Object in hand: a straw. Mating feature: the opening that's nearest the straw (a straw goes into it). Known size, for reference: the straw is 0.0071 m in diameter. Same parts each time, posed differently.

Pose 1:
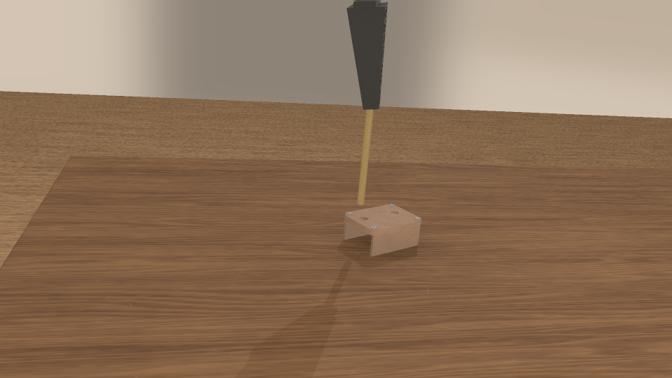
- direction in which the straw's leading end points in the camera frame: [-0.08, 0.94, 0.33]

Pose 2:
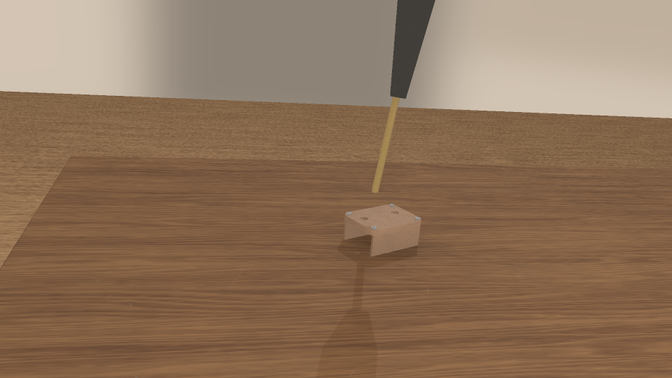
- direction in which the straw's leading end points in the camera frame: [-0.19, 0.93, 0.32]

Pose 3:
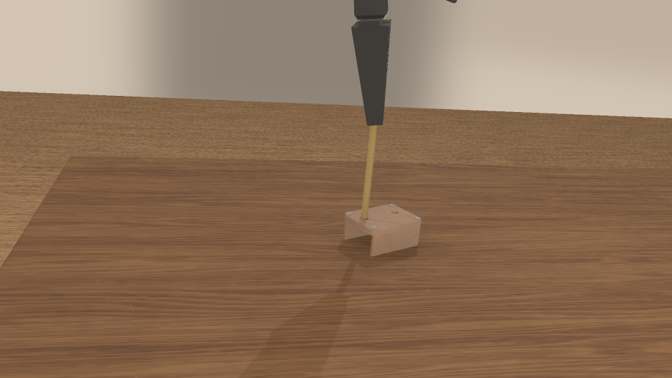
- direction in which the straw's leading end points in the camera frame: [-0.08, 0.94, 0.33]

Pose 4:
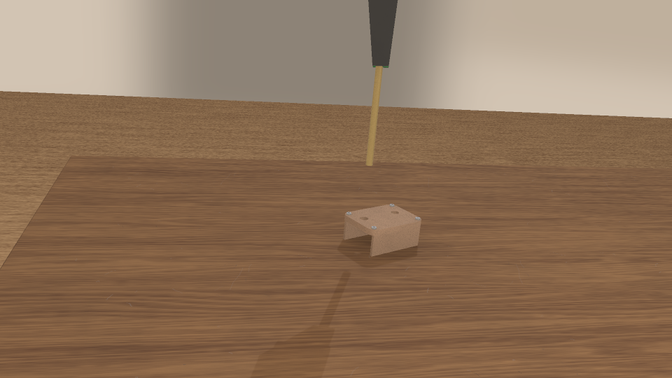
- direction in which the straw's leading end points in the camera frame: [-0.08, 0.92, 0.37]

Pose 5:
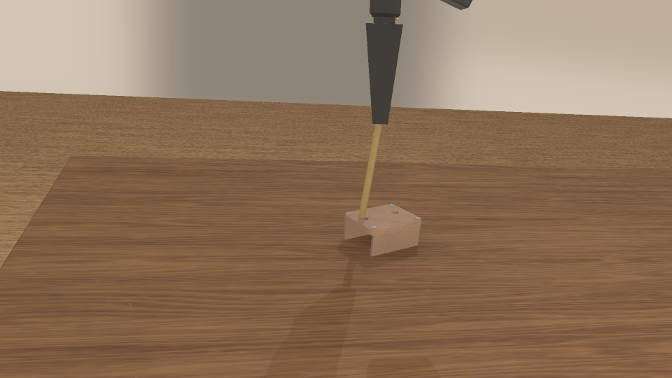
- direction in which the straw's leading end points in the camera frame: [-0.16, 0.95, 0.25]

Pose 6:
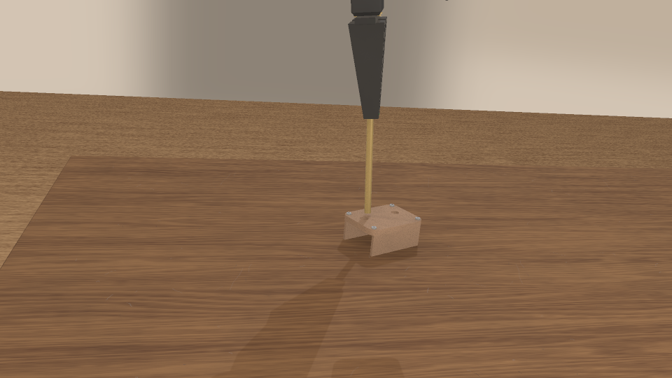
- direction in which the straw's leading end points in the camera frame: [-0.02, 0.98, 0.19]

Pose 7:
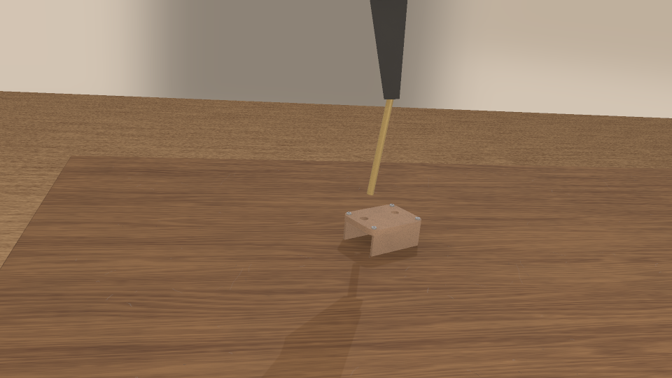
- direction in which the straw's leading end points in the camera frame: [-0.20, 0.96, 0.18]

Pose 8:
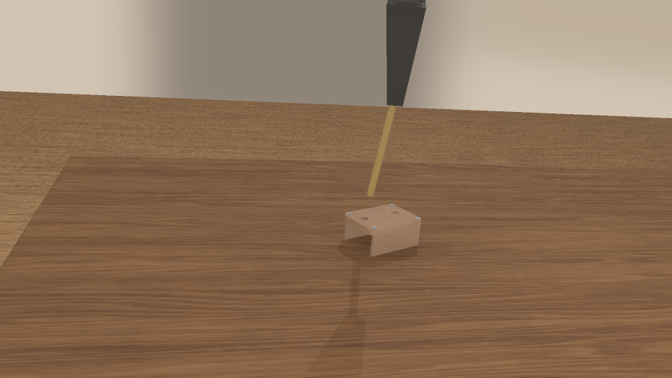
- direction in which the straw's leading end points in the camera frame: [-0.20, 0.89, 0.41]
